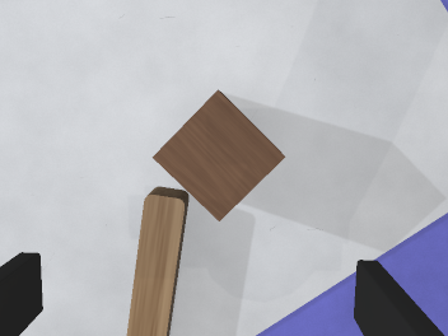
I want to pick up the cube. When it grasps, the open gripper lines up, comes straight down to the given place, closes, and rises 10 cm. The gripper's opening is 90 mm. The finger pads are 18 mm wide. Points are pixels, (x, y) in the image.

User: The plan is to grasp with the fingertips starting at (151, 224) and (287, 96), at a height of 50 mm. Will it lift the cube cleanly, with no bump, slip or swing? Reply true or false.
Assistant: false
